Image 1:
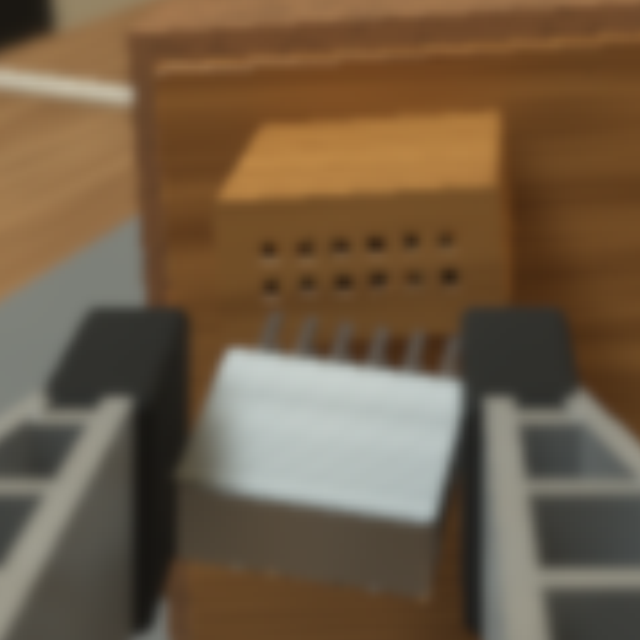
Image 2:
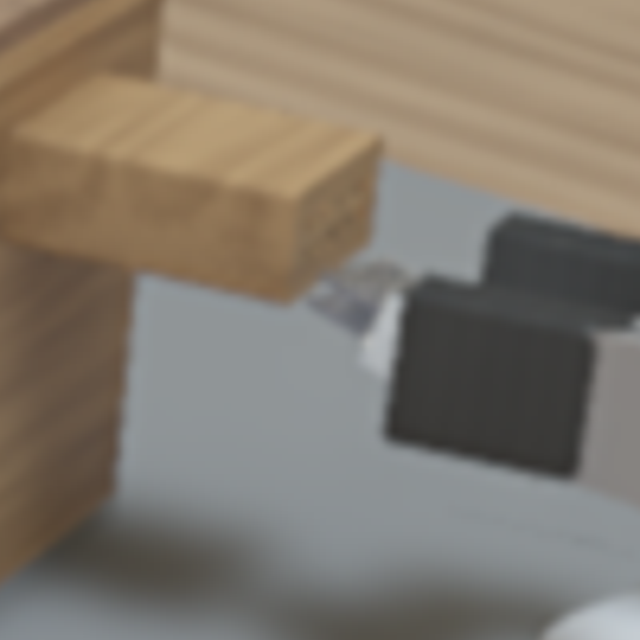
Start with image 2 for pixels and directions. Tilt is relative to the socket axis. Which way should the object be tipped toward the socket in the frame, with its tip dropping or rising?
dropping
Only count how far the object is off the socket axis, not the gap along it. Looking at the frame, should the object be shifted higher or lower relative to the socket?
Higher
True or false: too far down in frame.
True
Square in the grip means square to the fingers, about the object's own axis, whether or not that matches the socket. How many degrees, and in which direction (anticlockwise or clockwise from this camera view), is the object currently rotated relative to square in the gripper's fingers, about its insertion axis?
3°, clockwise
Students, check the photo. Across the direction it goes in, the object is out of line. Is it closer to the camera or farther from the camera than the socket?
Farther
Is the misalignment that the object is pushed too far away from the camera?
Yes
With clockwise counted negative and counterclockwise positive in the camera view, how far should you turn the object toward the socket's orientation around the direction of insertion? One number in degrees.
+9°
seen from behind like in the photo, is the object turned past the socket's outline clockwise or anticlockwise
clockwise
